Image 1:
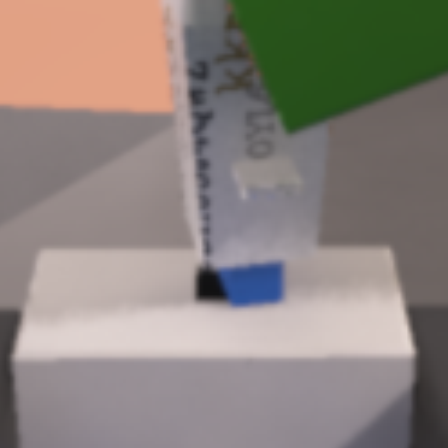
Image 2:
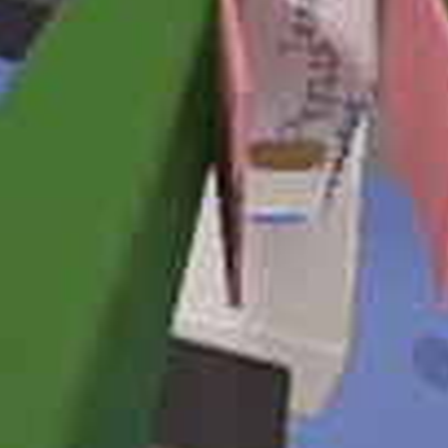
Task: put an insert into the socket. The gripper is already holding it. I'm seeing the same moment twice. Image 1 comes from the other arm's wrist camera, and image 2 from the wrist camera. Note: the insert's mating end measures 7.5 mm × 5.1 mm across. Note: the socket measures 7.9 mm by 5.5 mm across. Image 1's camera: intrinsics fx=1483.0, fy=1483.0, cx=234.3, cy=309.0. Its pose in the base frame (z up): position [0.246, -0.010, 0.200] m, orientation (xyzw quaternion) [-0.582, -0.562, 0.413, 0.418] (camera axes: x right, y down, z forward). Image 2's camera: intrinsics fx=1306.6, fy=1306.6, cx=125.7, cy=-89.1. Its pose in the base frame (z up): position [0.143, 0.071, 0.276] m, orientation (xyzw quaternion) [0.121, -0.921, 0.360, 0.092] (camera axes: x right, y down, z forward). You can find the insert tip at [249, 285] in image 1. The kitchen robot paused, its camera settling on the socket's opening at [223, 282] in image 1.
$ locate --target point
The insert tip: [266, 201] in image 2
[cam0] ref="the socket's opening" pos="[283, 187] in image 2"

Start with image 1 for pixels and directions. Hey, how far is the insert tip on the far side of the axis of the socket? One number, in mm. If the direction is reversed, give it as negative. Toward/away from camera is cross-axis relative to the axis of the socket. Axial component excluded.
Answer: -1.7

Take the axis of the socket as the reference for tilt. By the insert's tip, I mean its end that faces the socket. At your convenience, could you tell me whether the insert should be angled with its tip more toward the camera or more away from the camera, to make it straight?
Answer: Toward

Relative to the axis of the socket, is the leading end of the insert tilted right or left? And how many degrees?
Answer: 0.7° right

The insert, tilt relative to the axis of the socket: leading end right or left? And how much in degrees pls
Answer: 0.7° right

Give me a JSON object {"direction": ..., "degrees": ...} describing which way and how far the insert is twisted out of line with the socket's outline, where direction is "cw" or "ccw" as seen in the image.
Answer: {"direction": "ccw", "degrees": 10.9}

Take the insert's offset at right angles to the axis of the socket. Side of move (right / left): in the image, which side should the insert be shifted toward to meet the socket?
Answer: Left

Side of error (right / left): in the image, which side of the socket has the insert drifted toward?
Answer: Right
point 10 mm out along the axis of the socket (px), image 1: [222, 189]
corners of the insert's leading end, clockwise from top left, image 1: [216, 268], [267, 262], [283, 303], [231, 309]
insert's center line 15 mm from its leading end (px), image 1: [247, 147]
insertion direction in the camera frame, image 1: [0.01, 0.88, 0.47]
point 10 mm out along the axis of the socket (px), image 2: [300, 136]
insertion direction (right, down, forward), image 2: [-0.09, 0.68, 0.73]
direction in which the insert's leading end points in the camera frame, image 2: [0.00, 0.70, 0.71]
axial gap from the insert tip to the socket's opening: 0.5 mm
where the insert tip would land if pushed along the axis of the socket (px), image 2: [266, 204]
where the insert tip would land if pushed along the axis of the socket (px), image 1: [249, 290]

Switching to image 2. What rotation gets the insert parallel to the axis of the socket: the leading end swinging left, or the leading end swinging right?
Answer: left

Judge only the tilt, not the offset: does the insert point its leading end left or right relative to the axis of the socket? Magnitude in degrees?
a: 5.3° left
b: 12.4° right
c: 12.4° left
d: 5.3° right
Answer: d
